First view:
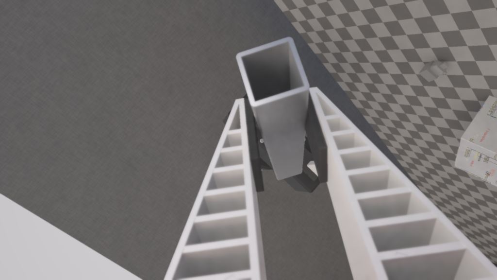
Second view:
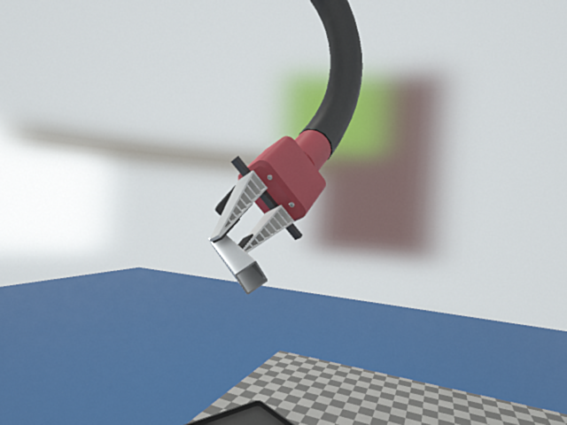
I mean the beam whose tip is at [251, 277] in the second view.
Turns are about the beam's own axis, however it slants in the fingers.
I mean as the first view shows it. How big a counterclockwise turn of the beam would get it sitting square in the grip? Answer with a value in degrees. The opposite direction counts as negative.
-9
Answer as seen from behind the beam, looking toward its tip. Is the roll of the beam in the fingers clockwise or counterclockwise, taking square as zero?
Counterclockwise
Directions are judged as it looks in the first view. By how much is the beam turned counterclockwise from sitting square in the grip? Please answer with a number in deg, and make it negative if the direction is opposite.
+9
